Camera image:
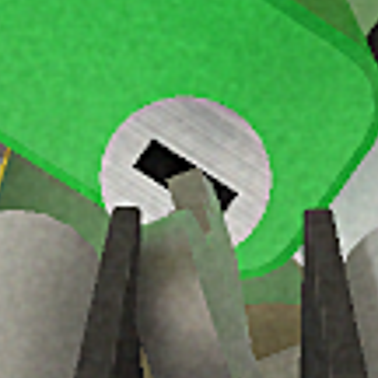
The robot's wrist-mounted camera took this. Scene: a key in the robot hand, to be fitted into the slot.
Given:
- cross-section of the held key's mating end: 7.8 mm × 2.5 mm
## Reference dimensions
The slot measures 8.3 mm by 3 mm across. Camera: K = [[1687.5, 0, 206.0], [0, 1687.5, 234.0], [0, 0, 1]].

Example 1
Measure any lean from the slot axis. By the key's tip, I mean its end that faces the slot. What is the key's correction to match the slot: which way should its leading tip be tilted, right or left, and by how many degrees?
Right, 2 degrees
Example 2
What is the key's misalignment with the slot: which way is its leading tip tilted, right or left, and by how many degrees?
Left, 2 degrees
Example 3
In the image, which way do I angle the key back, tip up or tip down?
Tip up
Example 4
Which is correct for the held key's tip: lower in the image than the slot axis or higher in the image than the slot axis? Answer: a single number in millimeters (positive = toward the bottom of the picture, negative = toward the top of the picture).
-2
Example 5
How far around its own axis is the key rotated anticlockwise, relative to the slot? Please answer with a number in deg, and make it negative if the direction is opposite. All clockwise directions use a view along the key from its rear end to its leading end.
-35
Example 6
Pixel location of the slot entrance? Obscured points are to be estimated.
(185, 180)
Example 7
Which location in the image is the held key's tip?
(200, 201)
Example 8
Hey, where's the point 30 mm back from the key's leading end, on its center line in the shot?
(212, 334)
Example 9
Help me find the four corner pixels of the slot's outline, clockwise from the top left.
(152, 137), (238, 193), (218, 222), (132, 166)
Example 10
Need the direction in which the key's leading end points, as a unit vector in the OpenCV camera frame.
[-0.03, -0.27, 0.96]
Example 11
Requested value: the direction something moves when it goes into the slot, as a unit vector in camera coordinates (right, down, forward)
[0.01, -0.29, 0.96]
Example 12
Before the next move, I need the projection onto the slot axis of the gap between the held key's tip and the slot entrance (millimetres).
13 mm
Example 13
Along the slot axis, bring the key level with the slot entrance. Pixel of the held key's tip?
(201, 158)
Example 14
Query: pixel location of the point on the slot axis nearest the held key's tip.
(182, 225)
